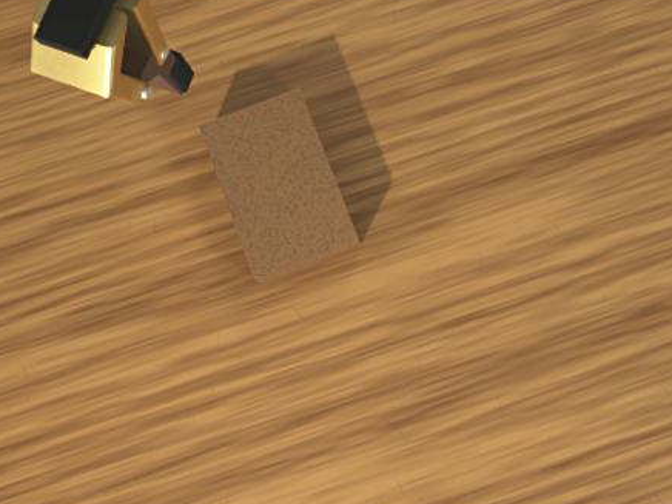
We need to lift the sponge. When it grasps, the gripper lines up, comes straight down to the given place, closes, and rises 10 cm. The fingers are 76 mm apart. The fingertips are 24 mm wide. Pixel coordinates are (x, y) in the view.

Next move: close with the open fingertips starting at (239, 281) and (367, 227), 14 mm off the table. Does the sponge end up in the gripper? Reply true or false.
true
